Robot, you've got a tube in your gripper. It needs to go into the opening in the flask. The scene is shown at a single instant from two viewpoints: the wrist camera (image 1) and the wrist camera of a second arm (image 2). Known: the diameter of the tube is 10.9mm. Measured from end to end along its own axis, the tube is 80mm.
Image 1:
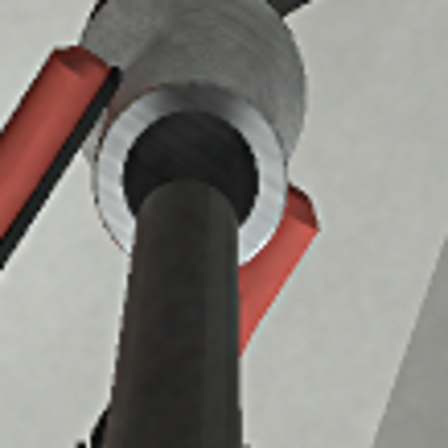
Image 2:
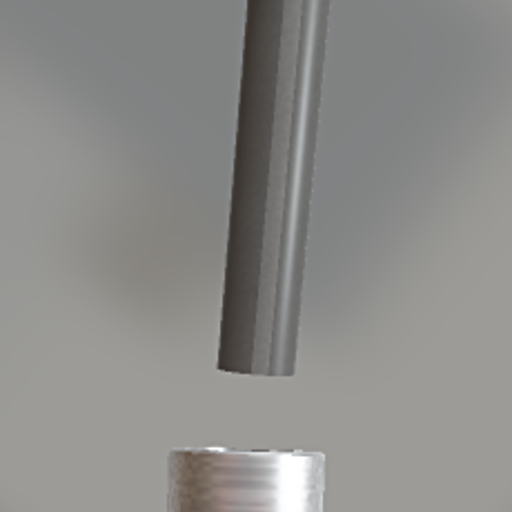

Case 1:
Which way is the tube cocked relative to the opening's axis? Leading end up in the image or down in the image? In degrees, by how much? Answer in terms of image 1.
Up, 9°
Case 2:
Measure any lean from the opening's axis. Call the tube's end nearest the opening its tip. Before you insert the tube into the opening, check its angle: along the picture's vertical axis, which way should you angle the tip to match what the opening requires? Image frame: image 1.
Down
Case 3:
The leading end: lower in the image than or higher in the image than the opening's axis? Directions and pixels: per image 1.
Lower
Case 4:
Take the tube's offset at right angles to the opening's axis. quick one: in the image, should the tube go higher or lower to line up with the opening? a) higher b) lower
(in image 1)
a
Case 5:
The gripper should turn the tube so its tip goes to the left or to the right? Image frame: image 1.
So the tip goes to the left.
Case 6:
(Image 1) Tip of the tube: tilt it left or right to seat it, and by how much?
Left by 2°
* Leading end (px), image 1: [186, 229]
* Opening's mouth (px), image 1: [190, 179]
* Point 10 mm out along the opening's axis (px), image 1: [191, 202]
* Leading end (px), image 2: [255, 371]
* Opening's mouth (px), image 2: [246, 450]
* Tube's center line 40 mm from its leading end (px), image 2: [282, 70]
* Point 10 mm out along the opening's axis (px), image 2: [248, 380]
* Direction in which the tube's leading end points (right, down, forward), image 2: [-0.08, 0.98, 0.20]
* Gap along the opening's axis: 11 mm
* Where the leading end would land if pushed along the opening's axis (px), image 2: [253, 450]
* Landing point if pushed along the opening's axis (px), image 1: [186, 202]
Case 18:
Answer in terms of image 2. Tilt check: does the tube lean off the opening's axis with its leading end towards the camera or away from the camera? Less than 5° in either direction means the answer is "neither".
Away
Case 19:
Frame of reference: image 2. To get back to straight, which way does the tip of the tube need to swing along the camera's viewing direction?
Toward the camera
